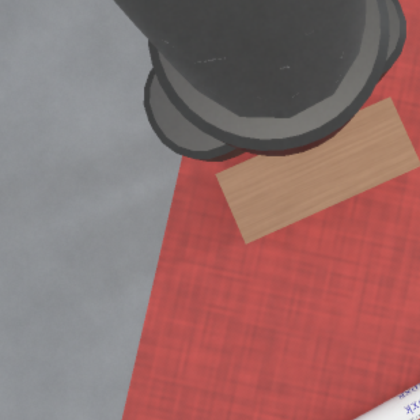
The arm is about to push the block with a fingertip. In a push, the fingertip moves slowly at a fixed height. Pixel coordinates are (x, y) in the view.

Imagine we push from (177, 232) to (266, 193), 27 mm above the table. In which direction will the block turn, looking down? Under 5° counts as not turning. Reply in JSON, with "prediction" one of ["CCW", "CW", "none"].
{"prediction": "none"}
